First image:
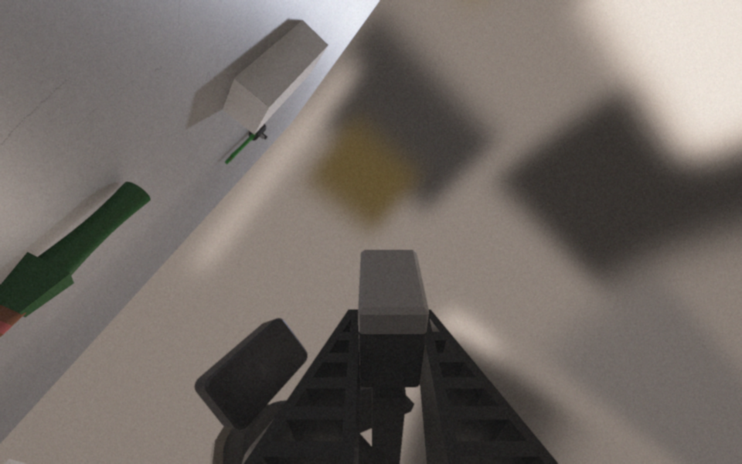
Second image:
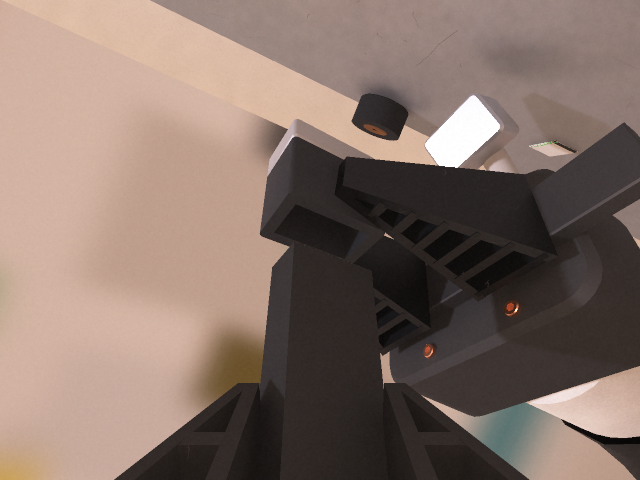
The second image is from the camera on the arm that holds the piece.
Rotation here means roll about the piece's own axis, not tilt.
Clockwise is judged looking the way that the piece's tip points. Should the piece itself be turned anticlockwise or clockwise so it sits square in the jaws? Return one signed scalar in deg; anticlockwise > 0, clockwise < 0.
31
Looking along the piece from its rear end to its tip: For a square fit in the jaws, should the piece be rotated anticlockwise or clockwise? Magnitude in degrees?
anticlockwise, 31 deg
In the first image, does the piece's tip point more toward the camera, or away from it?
toward
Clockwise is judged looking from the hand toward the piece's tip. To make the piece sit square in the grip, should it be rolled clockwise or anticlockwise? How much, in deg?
anticlockwise, 31 deg
